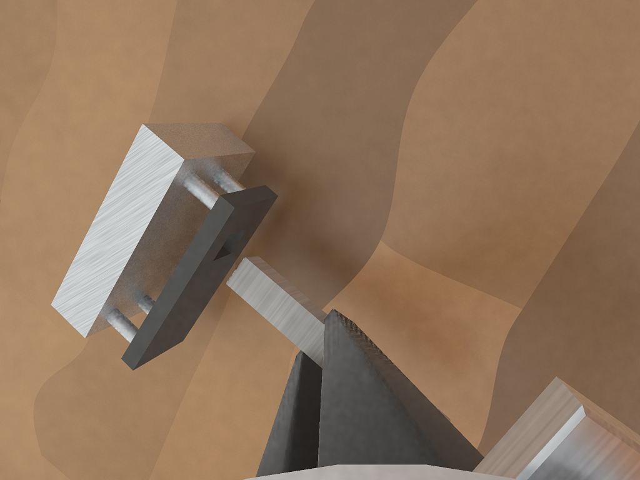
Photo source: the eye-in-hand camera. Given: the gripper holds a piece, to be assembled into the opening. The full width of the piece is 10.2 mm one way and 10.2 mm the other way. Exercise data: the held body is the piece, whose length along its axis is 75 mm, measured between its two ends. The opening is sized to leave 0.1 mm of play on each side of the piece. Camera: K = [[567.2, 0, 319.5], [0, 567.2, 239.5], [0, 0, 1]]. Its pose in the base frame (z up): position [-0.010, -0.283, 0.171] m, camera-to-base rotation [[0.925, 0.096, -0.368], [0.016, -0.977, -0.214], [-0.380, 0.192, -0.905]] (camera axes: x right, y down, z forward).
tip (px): (241, 268)
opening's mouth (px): (230, 244)
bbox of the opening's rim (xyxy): [213, 228, 247, 261]
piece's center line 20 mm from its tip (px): (290, 311)
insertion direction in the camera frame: [-0.75, -0.63, 0.18]
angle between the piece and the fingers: 68 deg
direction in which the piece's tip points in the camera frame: [-0.76, -0.62, 0.21]
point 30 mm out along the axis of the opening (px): (303, 309)
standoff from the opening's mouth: 7 mm
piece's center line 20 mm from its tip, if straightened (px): (290, 312)
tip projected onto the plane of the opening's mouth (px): (224, 253)
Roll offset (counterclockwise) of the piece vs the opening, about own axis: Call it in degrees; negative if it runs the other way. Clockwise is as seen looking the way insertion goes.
-12
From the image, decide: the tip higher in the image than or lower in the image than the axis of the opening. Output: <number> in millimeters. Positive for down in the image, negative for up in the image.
+3
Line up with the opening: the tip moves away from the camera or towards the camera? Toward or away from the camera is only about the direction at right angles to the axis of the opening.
towards
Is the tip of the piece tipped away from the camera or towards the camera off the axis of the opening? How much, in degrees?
2 deg away
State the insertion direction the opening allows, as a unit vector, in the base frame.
[-0.82, 0.57, 0.00]
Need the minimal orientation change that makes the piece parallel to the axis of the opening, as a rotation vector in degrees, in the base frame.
[1, 1, -2]
